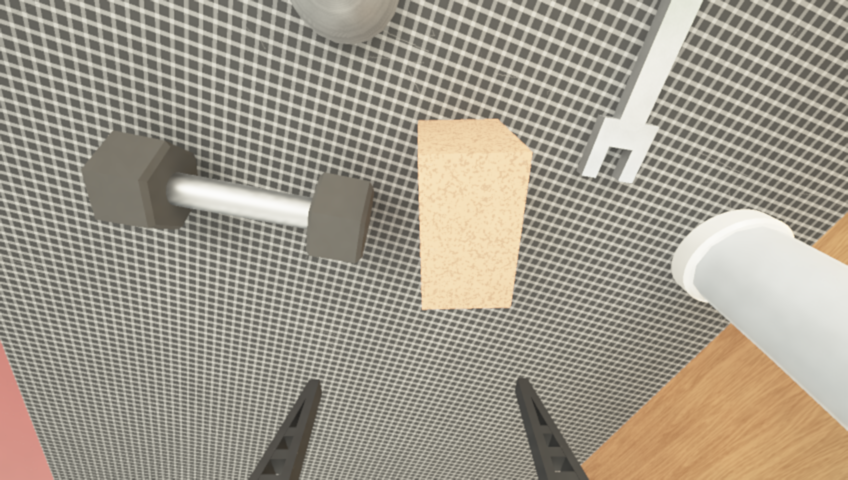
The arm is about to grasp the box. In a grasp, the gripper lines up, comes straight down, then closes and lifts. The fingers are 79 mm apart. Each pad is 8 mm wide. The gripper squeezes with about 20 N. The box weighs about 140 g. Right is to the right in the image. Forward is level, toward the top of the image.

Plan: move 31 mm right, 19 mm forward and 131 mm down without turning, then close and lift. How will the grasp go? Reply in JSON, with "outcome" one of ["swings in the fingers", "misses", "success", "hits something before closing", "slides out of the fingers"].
{"outcome": "success"}
